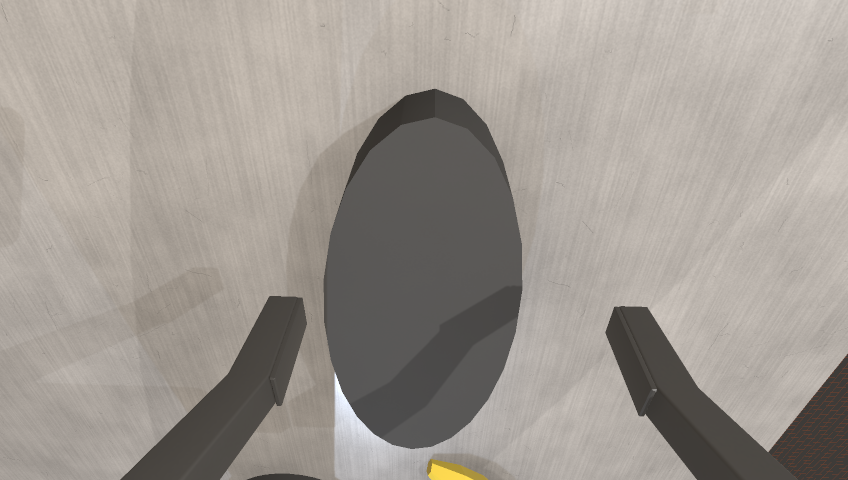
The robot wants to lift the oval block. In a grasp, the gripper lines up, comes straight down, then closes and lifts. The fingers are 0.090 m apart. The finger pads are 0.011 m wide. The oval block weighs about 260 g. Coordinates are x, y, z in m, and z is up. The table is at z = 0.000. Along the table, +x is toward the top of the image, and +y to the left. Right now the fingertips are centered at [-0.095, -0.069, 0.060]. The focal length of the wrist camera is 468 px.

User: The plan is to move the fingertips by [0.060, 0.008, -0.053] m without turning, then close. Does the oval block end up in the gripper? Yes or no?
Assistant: No
